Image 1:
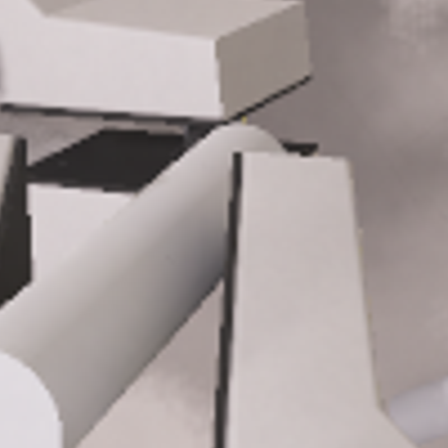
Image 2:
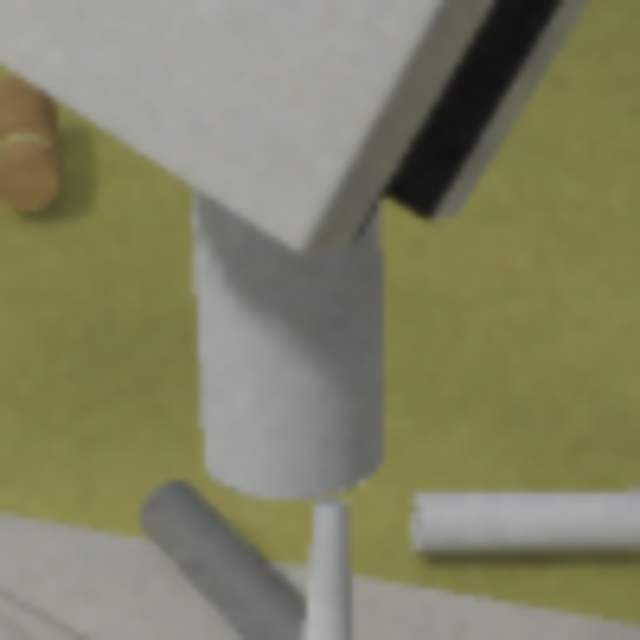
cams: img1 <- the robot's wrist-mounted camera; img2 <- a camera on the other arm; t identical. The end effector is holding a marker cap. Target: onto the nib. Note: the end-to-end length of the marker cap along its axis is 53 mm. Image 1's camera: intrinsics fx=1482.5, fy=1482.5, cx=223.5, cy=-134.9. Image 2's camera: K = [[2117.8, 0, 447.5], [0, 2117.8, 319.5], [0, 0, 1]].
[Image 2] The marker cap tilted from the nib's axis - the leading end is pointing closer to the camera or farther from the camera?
farther
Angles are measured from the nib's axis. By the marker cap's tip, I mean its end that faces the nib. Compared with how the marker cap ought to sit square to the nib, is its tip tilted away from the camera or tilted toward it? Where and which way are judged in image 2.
Away from the camera
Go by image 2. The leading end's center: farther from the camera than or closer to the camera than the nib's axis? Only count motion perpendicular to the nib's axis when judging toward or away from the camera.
farther
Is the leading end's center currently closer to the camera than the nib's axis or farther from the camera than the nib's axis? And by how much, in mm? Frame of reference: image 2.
farther, 4 mm
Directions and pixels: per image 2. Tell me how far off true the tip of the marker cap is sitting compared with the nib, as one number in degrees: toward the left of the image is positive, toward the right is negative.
-2°
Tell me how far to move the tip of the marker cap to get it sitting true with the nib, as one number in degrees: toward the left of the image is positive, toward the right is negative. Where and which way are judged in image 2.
2°
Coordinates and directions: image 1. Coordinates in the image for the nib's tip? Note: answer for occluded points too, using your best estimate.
(205, 197)
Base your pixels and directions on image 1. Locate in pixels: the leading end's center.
(244, 174)
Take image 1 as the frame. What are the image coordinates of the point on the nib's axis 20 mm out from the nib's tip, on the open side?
(195, 273)
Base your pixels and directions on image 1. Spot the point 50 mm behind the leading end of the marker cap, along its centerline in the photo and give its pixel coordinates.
(9, 403)
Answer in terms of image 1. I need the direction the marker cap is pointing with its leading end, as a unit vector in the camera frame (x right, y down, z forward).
[0.32, -0.11, 0.94]
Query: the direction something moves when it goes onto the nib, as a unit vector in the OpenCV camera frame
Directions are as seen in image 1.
[0.03, -0.10, 0.99]
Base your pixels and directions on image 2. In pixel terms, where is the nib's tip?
(331, 502)
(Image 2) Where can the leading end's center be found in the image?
(295, 460)
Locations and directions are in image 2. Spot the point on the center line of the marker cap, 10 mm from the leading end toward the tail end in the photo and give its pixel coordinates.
(290, 300)
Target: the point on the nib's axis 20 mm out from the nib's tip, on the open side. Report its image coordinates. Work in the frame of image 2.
(340, 144)
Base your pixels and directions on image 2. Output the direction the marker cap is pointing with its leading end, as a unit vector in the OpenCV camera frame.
[0.00, 0.92, 0.40]
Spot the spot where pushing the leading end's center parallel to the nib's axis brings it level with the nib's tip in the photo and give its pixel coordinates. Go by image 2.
(294, 487)
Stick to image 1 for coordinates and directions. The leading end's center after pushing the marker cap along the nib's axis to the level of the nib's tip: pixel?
(244, 169)
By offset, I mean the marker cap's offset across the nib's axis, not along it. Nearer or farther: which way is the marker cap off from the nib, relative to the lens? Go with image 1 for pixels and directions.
Nearer
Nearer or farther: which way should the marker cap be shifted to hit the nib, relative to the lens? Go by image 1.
Farther
